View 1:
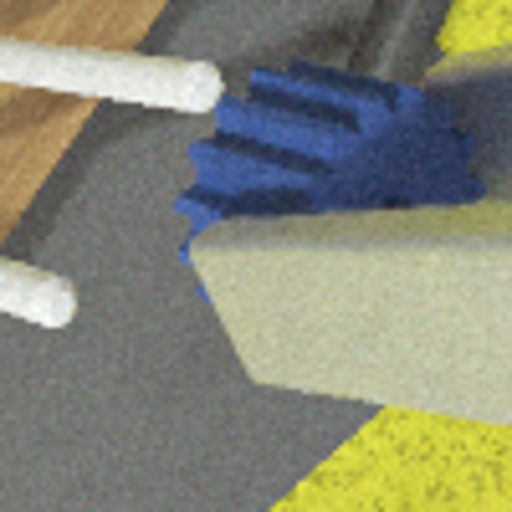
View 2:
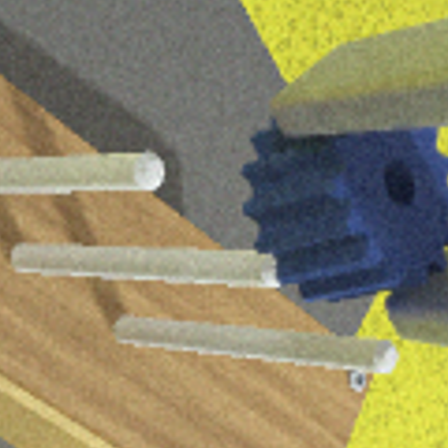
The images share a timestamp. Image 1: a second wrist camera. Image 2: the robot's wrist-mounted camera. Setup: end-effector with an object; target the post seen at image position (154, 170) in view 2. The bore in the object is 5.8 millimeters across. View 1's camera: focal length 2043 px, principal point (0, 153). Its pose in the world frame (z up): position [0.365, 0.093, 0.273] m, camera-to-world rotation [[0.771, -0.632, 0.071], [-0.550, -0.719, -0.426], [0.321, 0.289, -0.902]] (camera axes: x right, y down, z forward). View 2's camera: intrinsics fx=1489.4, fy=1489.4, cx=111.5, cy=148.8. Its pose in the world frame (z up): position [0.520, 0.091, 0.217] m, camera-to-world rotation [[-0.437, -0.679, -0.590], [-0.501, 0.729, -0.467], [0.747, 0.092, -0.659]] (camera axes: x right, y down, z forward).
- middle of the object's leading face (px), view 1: (273, 190)
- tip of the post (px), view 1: (207, 88)
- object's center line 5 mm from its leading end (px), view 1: (314, 203)
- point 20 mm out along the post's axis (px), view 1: (328, 105)
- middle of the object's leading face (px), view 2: (308, 207)
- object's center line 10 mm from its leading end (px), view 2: (371, 190)
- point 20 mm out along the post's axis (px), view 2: (258, 167)
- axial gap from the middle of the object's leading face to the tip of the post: 20.1 mm
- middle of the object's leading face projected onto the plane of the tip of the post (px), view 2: (202, 207)
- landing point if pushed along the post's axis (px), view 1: (156, 165)

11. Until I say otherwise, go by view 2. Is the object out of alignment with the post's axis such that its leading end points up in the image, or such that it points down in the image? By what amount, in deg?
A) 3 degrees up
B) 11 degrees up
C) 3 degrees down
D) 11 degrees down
D

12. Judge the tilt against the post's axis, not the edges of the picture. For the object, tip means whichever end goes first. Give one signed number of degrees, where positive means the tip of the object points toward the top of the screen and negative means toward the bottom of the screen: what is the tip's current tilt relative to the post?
-11

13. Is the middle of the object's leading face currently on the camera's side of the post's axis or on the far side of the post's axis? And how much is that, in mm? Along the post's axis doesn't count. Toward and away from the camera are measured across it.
8.1 mm to the far side

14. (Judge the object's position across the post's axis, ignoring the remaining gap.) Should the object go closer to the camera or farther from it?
Closer

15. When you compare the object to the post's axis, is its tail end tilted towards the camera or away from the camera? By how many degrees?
6 degrees away
